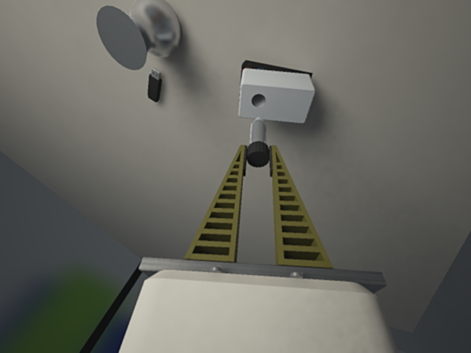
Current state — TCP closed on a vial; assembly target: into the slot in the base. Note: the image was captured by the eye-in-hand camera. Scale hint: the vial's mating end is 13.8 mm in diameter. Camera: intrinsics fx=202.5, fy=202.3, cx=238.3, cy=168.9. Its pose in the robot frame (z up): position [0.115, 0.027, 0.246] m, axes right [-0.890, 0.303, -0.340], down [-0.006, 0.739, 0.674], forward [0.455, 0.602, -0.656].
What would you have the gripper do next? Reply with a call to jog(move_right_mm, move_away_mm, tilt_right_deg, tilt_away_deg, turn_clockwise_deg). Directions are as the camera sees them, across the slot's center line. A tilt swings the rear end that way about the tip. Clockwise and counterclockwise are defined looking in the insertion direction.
jog(-0.4, -0.1, 0, 0, 0)

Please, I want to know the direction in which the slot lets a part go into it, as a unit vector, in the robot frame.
[0.25, -0.10, -0.96]

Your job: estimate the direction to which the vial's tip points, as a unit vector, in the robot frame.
[0.25, -0.11, -0.96]

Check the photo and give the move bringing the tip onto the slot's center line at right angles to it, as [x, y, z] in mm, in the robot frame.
[0.4, -0.2, 0.1]

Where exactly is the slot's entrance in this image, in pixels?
(258, 100)

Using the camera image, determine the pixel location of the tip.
(258, 118)

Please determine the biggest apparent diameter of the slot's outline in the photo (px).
15

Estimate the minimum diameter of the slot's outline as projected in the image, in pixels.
13

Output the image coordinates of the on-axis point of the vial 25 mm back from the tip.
(258, 134)

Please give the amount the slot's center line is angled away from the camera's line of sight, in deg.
27.9

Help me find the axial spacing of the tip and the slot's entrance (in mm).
33.1

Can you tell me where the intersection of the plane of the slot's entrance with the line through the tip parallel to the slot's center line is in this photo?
(259, 100)

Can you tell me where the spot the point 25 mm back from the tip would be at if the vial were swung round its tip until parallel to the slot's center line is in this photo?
(258, 134)
